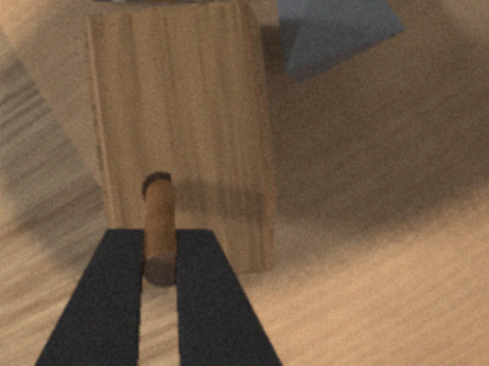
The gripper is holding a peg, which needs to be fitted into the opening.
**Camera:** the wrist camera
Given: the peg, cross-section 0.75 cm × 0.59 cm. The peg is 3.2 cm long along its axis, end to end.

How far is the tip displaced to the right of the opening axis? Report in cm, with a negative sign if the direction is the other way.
+0.03

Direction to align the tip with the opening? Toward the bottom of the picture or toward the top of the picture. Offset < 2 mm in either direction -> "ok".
ok

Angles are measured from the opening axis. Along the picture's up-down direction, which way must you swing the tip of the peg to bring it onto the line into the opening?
Downward

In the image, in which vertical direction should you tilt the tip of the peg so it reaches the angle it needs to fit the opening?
Down

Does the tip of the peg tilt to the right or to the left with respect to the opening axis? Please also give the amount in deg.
2° right

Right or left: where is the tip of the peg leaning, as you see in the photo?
right

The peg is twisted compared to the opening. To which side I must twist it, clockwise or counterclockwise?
Counterclockwise

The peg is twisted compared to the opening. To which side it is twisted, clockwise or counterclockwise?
Clockwise

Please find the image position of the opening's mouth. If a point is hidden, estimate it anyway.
(161, 190)

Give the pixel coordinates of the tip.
(163, 194)

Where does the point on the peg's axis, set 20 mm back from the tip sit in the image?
(163, 237)

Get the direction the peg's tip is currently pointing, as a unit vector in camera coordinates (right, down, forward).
[0.00, -0.33, 0.94]

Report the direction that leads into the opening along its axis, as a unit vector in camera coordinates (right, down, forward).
[-0.04, -0.11, 0.99]

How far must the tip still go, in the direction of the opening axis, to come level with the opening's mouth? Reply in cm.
Can't tell exactly from nearly end-on: probably 0.00 to 1.00 cm. A side view would settle it.

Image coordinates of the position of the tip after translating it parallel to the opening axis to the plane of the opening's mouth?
(162, 193)
